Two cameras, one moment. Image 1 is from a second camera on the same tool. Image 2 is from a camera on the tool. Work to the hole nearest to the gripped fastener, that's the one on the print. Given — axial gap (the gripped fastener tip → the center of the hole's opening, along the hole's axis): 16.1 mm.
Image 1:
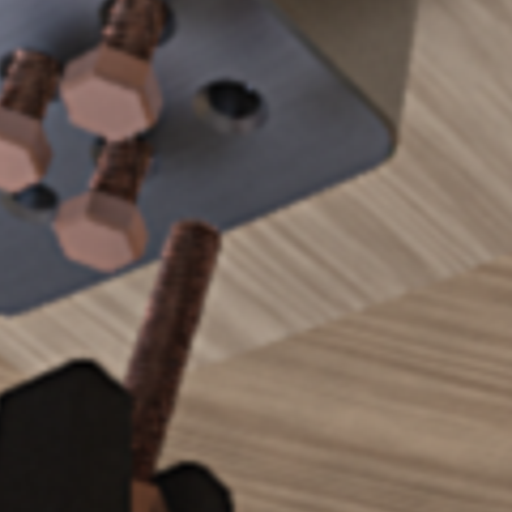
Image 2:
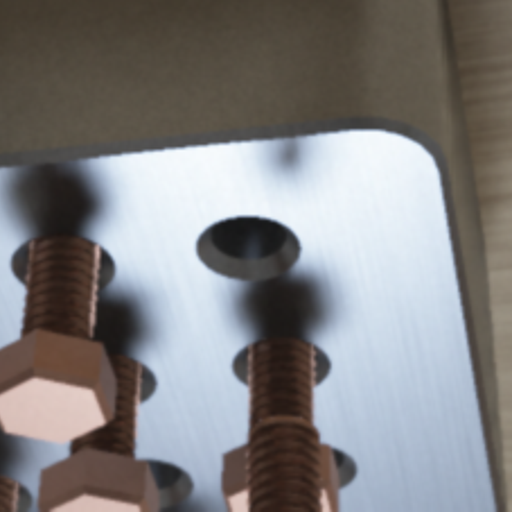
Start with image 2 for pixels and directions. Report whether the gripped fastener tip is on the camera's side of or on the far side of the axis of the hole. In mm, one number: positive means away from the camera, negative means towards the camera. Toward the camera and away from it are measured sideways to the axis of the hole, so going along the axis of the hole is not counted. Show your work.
Image 2: leading end at (283, 433), hole at (248, 248)
Image 1: leading end at (196, 234), hole at (231, 107)
Let g be the gap along the axis, d the offset away from image 2's camera, and s the offset to the right in image 2
s ≈ 3.0 mm
In image 2 it looks 14.4 mm out along the axis: 0.8 g + 0.61 d - 0.01 s = 14.4
In image 1 it looks 0.1 mm across the axis (right is positive): -0.74 d + 0.67 s = 0.1
Solving: g = 16.1 mm, d = 2.6 mm
So: 2.6
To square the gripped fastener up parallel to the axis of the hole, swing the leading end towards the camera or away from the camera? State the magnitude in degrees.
Away, 2°
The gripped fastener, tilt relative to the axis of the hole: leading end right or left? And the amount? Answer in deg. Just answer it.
Left, 1°
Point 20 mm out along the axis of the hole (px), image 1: (194, 239)
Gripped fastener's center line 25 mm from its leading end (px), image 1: (139, 425)
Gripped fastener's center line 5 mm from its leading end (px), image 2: (284, 491)
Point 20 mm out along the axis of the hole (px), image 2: (244, 459)
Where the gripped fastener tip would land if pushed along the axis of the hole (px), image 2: (284, 267)
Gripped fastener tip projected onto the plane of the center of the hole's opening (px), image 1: (225, 129)
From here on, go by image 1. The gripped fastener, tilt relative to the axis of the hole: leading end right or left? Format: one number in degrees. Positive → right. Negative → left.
1
